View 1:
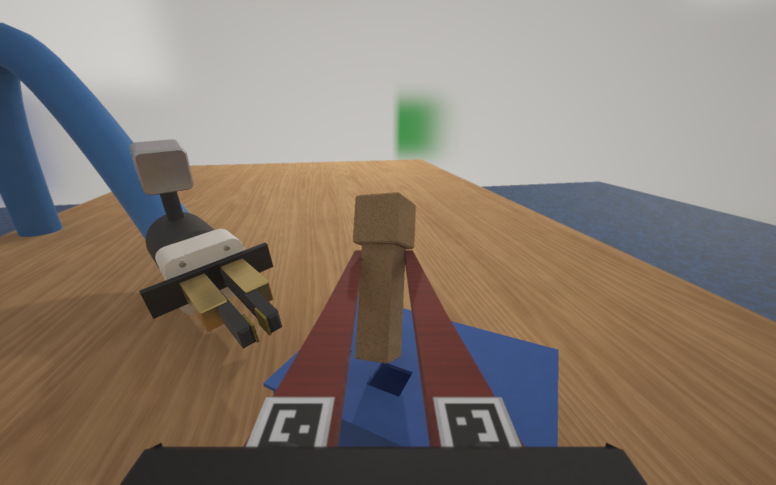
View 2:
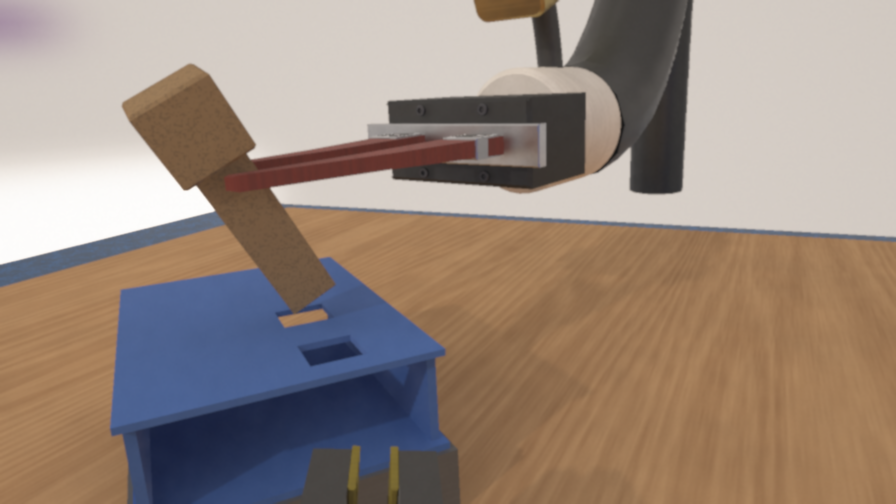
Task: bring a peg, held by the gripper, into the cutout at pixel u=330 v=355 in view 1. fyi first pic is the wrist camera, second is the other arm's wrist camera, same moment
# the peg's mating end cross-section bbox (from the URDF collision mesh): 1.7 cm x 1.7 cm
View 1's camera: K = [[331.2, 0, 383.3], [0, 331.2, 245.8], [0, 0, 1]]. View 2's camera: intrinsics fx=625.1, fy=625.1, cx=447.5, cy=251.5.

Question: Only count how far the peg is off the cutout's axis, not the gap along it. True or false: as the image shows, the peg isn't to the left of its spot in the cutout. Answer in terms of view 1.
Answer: True
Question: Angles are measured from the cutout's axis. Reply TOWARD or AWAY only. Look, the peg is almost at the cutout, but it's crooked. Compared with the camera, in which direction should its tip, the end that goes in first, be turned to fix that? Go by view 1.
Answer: AWAY
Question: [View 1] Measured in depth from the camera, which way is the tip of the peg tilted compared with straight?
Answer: Toward the camera
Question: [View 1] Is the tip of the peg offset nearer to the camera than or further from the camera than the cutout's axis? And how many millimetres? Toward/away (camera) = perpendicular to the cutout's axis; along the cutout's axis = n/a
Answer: Nearer, 17.3 mm
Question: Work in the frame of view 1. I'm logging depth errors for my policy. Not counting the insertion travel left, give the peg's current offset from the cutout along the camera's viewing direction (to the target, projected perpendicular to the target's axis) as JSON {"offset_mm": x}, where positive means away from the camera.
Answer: {"offset_mm": -17.3}
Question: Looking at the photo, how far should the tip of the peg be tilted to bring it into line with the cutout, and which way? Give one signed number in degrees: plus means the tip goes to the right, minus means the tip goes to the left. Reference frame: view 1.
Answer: 6.3°
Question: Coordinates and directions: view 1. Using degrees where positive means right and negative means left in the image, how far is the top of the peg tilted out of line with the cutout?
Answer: 6.3°
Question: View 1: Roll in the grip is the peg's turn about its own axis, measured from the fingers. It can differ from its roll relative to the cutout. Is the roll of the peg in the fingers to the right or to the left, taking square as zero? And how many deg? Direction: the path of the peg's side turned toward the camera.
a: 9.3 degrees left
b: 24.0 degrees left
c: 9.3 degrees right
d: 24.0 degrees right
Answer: b
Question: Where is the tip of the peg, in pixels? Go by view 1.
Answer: [378, 358]
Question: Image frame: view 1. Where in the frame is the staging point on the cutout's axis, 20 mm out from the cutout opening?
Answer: [327, 325]
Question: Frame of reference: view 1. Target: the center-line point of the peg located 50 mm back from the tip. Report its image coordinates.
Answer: [383, 256]
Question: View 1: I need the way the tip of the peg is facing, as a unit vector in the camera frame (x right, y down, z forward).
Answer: [-0.05, 0.99, -0.12]
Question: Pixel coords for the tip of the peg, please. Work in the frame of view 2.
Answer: [307, 290]
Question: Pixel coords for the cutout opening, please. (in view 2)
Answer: [331, 349]
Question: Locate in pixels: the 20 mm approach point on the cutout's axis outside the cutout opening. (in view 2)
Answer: [325, 288]
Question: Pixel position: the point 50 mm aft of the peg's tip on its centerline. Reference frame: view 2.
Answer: [224, 174]
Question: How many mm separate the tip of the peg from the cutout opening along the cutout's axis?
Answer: 10.9 mm
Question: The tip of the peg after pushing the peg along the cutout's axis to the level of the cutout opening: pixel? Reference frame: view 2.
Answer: [311, 319]
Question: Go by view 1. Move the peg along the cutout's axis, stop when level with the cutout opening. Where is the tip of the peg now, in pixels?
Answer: [378, 375]
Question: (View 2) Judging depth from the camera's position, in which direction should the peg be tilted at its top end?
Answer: Away from the camera's position
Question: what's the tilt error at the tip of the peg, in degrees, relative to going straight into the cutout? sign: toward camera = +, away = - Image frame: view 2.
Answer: -17.1°
